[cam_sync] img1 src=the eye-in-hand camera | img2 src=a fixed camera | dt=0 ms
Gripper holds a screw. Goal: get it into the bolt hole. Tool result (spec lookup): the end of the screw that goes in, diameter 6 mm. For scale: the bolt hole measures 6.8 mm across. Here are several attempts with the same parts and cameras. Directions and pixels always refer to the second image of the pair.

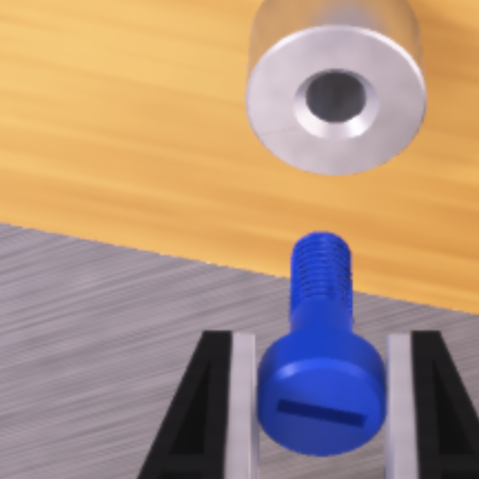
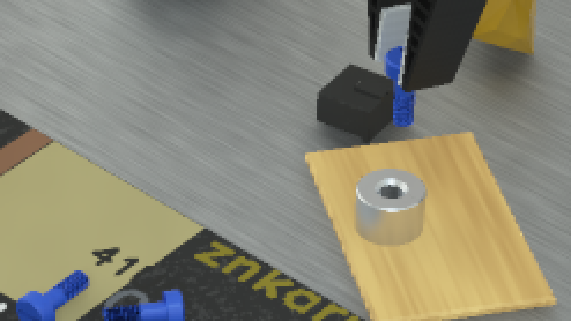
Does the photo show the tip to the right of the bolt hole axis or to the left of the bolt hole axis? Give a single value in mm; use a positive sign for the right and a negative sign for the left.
2.0

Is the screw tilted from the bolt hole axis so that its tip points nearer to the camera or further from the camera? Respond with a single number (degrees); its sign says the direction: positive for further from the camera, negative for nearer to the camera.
1

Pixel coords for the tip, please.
(403, 121)

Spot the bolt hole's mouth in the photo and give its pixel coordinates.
(391, 188)

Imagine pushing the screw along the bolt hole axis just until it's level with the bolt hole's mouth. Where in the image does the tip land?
(398, 190)

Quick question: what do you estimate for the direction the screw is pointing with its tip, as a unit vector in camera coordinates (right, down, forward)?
[0.05, 0.72, 0.69]

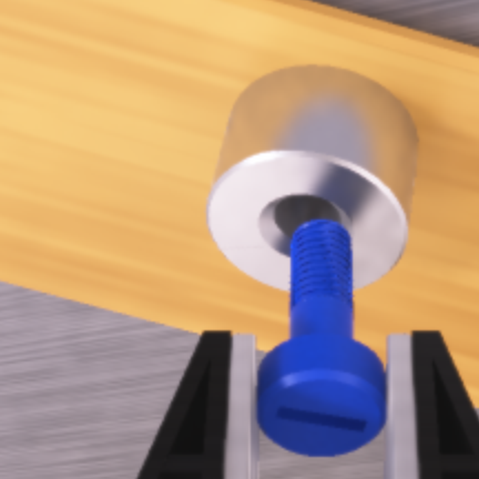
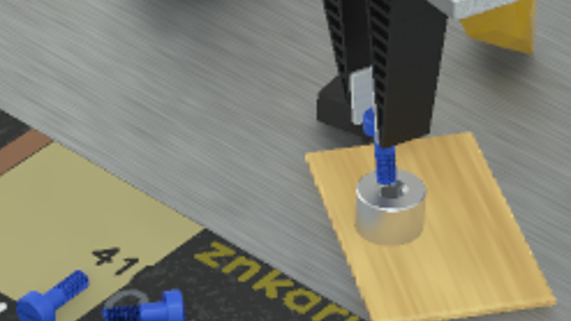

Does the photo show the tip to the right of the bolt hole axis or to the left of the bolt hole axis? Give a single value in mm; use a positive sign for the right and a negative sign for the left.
-1.5

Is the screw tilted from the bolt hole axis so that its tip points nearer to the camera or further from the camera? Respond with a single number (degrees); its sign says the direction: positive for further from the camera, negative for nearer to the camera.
-5

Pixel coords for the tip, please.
(386, 180)

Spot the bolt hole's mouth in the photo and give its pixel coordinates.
(391, 188)

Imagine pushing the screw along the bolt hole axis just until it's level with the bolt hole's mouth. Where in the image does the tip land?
(386, 185)

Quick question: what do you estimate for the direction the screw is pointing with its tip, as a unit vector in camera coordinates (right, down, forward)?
[0.12, 0.79, 0.60]

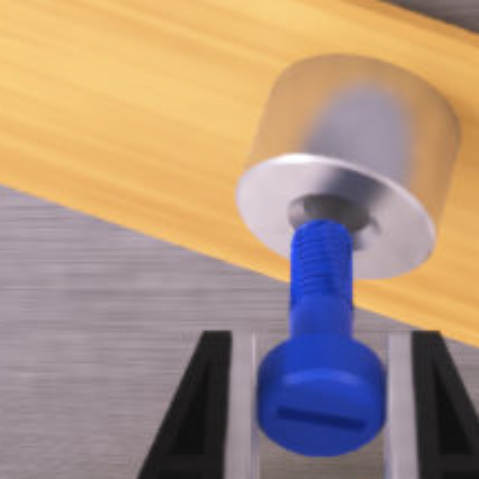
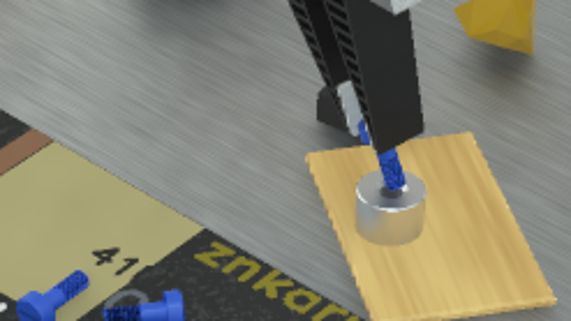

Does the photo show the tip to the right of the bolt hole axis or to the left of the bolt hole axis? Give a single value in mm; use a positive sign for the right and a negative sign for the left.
1.4

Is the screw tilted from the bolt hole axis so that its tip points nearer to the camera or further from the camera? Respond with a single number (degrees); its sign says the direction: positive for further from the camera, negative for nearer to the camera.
-6

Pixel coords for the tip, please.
(396, 185)

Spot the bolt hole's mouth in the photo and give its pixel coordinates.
(391, 188)

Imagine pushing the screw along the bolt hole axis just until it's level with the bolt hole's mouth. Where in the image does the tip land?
(396, 189)

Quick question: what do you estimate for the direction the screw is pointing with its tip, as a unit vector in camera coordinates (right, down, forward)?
[0.32, 0.78, 0.54]

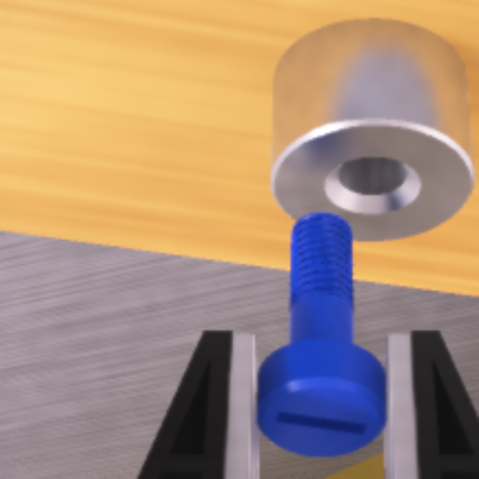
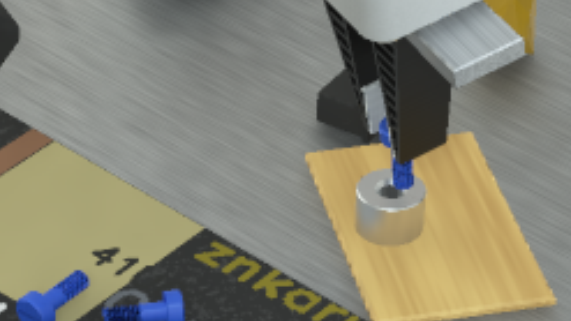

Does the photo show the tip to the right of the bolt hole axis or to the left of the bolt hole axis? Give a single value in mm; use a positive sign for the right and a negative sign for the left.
3.4

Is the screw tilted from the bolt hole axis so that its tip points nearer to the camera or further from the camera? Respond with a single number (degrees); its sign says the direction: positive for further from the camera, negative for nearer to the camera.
4

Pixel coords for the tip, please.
(403, 183)

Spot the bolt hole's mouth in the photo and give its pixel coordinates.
(391, 188)

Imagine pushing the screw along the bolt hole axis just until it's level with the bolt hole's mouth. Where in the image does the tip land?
(402, 197)

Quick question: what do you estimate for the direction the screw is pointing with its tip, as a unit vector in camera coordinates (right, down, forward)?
[0.14, 0.68, 0.72]

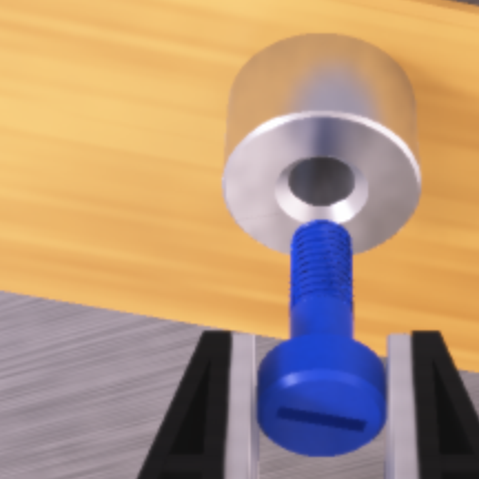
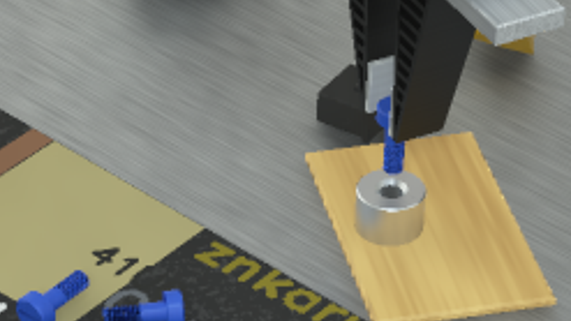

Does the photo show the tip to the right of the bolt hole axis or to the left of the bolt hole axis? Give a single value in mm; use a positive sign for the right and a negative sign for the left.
0.1

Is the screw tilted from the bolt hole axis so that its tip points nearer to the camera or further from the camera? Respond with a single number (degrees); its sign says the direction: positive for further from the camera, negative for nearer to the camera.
0

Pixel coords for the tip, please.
(393, 168)

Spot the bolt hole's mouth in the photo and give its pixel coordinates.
(391, 188)

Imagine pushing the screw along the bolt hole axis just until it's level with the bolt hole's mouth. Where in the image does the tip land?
(391, 188)

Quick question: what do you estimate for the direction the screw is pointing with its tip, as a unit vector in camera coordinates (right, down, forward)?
[0.02, 0.73, 0.69]

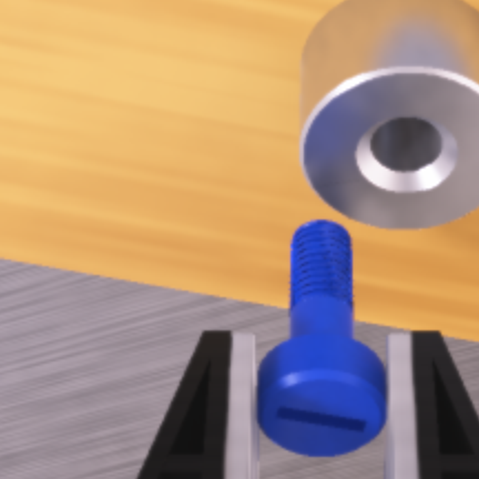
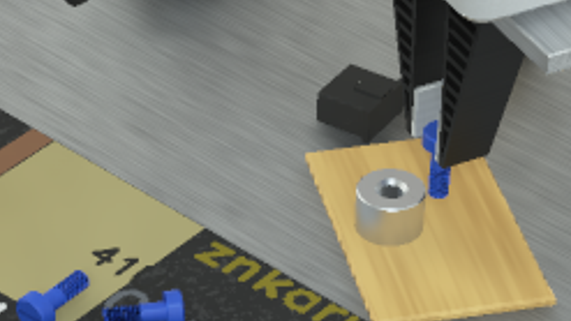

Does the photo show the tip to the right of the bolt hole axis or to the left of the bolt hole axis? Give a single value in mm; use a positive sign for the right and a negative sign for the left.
13.4

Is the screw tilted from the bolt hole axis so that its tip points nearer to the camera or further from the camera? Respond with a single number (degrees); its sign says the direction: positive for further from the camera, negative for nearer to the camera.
0

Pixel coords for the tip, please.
(438, 193)

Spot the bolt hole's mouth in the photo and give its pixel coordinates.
(391, 188)

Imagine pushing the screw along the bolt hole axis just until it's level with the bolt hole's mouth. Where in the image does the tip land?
(438, 193)

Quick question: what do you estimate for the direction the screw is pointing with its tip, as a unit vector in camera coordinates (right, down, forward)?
[0.02, 0.73, 0.69]
